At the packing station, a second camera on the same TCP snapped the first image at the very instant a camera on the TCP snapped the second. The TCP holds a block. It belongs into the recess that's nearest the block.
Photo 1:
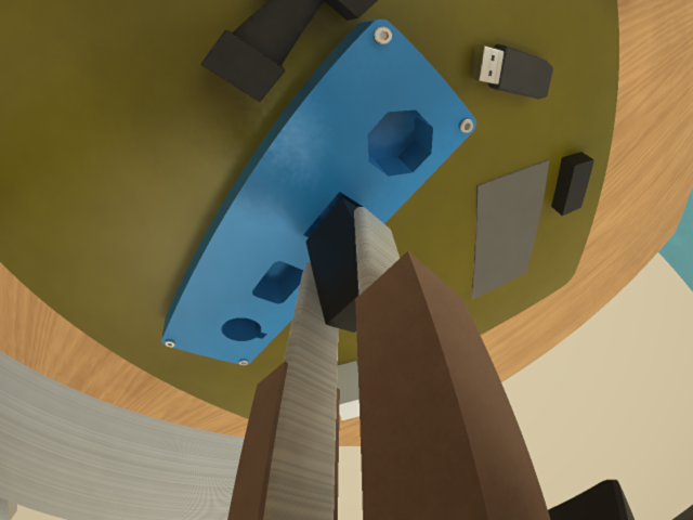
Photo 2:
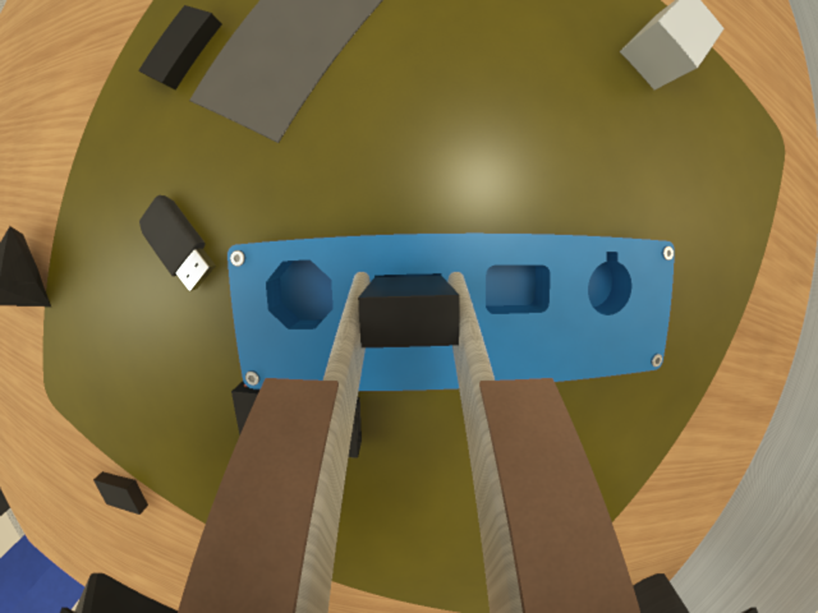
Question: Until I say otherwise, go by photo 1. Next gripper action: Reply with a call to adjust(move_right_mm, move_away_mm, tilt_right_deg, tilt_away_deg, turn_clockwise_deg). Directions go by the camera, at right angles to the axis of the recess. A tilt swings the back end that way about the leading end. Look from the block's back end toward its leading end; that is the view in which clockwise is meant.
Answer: adjust(-0.1, 0.1, 0, 0, 0)
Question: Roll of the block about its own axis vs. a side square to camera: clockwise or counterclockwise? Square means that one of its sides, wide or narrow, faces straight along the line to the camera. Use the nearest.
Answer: Counterclockwise
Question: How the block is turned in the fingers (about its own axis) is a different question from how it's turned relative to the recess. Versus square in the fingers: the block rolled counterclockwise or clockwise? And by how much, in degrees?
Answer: 1.5 deg counterclockwise
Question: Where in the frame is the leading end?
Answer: (335, 226)
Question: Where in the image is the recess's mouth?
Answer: (332, 220)
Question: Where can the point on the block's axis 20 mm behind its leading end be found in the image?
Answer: (346, 258)
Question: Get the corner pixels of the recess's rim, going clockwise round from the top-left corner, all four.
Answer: (339, 191), (363, 206), (327, 246), (303, 235)
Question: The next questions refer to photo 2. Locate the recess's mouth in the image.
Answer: (408, 291)
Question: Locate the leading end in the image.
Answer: (408, 293)
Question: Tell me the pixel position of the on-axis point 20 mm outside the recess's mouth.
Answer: (408, 301)
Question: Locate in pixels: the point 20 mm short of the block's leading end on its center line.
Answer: (408, 304)
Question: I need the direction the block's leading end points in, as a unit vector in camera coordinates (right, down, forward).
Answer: [-0.01, -0.19, 0.98]
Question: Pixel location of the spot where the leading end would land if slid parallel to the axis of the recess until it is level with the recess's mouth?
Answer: (408, 292)
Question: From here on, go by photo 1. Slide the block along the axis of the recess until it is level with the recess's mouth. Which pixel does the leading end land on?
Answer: (332, 220)
